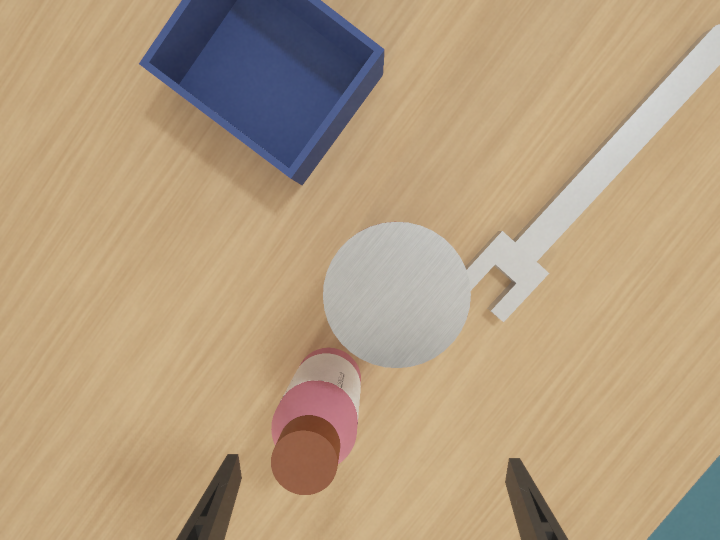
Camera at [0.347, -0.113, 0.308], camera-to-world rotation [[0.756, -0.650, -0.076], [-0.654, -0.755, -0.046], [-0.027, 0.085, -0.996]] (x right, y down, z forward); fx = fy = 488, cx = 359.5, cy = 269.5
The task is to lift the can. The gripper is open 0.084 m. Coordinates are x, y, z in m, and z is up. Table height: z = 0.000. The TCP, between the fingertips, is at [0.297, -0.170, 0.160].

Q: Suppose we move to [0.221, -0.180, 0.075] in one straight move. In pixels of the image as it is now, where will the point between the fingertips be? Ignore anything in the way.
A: [269, 493]

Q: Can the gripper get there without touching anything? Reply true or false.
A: true

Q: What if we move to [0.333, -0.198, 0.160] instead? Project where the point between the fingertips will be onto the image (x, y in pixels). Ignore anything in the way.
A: [516, 464]

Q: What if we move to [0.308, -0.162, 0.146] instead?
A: [379, 410]
